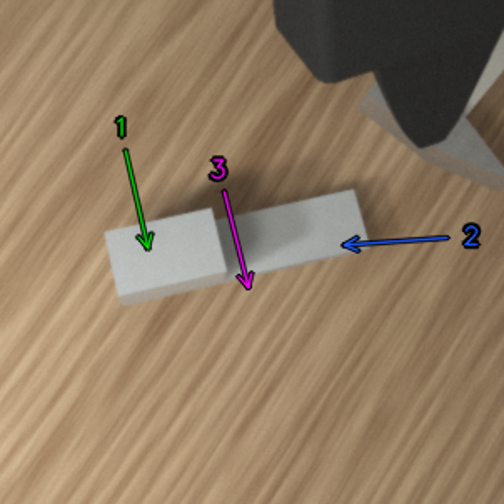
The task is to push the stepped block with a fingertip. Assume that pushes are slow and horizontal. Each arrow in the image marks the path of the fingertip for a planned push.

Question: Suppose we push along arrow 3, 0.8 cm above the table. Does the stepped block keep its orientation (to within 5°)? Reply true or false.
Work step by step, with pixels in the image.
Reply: The push goes from (224, 191) to (248, 287).
In the image, it goes mostly down.
The center of mass is at (202, 252).
The push's line passes right of the center of mass.
Pushing down, right of the center of mass, turns it clockwise.
Answer: false
